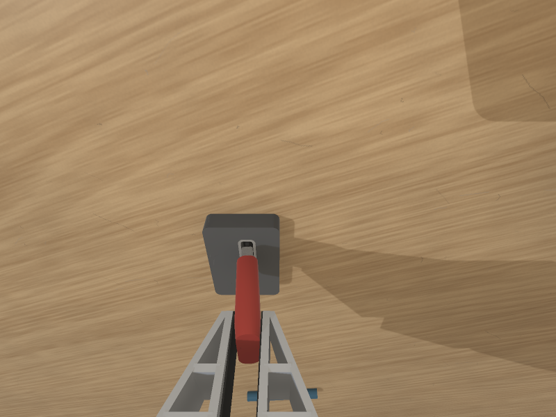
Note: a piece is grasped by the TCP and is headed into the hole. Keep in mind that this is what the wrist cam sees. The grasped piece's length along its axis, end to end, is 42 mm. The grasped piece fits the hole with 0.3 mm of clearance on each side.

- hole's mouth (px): (247, 254)
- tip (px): (248, 260)
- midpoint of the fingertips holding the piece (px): (249, 323)
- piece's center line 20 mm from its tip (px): (248, 295)
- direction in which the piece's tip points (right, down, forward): [-0.09, -0.56, 0.82]
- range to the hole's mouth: 13.7 cm
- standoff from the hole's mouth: 1.6 mm
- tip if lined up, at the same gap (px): (247, 257)
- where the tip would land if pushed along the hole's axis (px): (248, 257)
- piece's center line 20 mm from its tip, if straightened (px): (244, 298)
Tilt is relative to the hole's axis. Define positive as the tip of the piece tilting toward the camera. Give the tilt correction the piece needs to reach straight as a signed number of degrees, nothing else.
6
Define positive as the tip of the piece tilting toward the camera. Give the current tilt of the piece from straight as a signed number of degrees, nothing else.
-6
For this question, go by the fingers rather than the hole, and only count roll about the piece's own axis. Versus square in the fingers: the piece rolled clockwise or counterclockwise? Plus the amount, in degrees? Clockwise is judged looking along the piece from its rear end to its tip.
1 deg counterclockwise
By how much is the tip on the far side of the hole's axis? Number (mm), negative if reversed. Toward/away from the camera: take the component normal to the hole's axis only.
+1.8
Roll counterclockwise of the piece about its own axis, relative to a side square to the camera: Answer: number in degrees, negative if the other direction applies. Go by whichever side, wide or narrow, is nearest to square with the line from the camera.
+4
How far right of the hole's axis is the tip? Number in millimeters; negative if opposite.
+0.4
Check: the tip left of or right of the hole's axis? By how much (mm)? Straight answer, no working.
0.4 mm right
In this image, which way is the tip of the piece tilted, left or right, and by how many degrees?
Left, 4 degrees
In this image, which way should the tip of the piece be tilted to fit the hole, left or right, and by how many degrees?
Right, 4 degrees
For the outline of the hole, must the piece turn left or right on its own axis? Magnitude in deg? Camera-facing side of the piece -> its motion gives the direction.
0 deg
